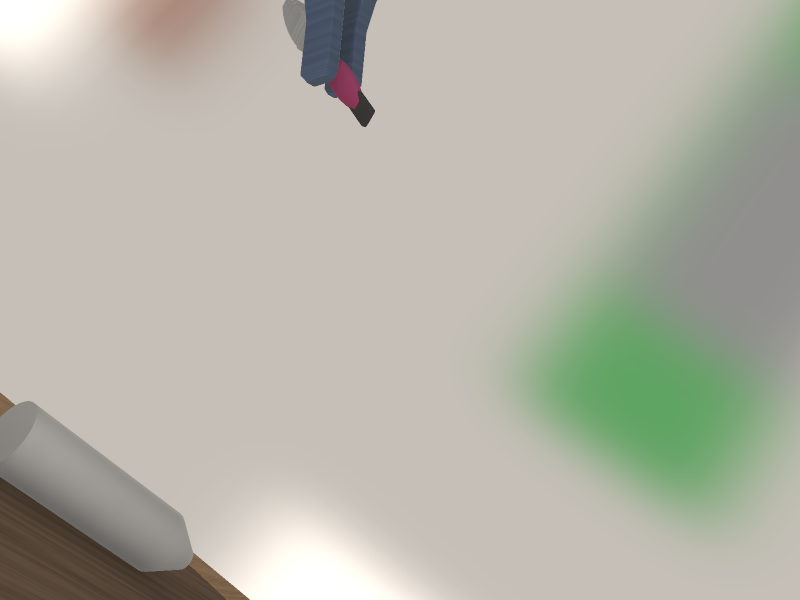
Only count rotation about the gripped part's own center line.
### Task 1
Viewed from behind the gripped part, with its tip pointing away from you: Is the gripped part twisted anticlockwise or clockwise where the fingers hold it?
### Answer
Clockwise
